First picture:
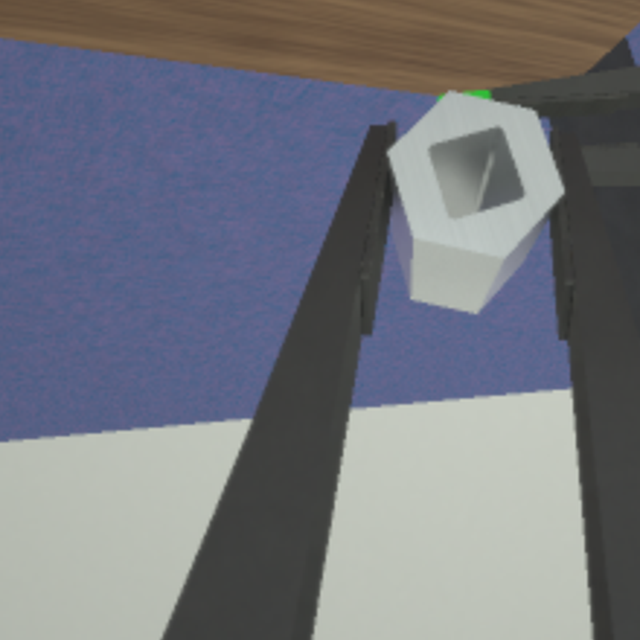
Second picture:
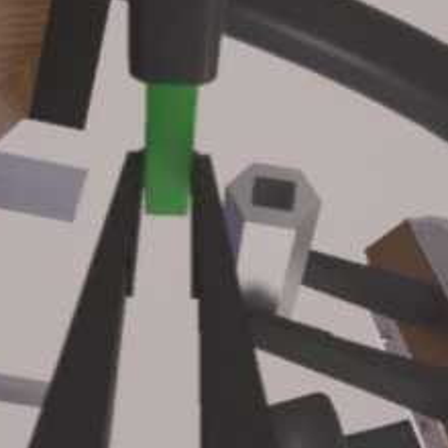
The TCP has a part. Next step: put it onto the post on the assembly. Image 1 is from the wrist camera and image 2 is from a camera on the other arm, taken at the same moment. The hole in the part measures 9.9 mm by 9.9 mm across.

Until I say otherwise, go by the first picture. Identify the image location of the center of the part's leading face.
(457, 249)
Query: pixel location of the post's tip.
(466, 116)
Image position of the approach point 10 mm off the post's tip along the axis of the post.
(467, 96)
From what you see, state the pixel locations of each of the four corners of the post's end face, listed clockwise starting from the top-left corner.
(437, 95), (489, 89), (496, 137), (444, 144)
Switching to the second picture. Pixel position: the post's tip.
(166, 198)
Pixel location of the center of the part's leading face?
(273, 193)
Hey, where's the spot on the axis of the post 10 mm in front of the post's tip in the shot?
(165, 227)
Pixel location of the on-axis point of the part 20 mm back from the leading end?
(262, 249)
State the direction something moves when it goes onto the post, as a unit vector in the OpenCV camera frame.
[0.07, -0.73, -0.68]
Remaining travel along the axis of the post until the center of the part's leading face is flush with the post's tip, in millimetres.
2.4 mm
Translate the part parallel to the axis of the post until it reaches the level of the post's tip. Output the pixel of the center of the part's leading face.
(275, 186)
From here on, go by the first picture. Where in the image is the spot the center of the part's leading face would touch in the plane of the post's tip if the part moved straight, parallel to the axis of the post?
(457, 252)
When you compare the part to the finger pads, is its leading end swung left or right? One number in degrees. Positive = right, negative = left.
-3.2
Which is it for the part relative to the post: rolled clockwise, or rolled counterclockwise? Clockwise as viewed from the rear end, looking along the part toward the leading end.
Counterclockwise
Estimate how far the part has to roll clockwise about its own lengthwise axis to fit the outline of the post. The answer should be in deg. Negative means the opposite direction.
9.7
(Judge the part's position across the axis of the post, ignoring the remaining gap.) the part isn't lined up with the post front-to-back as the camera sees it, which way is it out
forward, toward the camera
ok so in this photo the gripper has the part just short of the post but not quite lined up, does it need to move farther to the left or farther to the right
farther to the right
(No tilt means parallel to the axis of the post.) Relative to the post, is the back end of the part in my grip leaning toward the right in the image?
Yes
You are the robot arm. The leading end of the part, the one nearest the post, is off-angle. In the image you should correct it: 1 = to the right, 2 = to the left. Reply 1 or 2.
1
